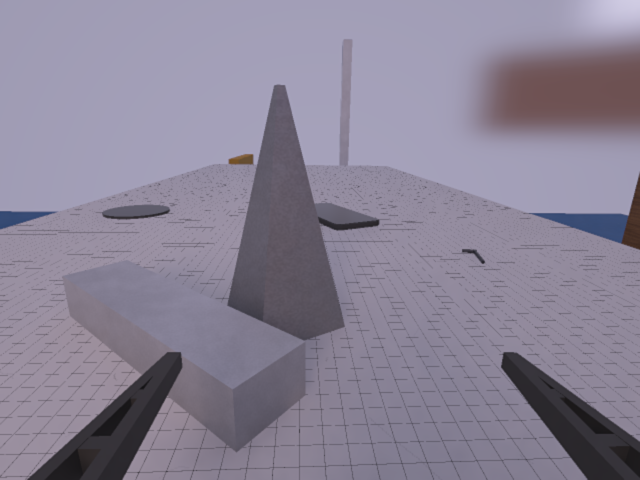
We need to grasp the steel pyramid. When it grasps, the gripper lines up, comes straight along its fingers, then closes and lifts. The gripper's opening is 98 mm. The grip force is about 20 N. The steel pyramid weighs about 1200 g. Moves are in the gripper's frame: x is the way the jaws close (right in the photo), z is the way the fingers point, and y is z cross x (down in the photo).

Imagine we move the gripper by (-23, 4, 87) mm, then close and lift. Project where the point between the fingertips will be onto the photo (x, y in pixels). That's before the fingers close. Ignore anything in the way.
(288, 270)

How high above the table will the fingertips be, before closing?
42 mm

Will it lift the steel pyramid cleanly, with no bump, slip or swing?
No
